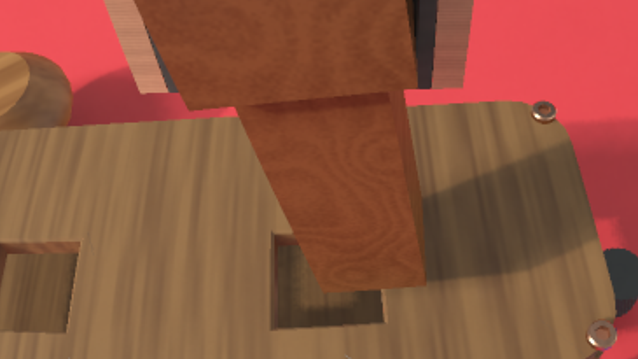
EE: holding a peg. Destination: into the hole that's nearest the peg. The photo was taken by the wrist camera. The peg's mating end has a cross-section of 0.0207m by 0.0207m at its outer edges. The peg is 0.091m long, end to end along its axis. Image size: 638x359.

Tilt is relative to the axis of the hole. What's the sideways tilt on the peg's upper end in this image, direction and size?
Left, 7°
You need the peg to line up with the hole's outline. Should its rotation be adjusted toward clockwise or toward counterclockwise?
It should be adjusted toward counterclockwise.
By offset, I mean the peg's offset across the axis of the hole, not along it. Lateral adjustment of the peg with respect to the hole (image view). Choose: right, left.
Left
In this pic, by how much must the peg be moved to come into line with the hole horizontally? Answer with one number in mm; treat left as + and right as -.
+11 mm
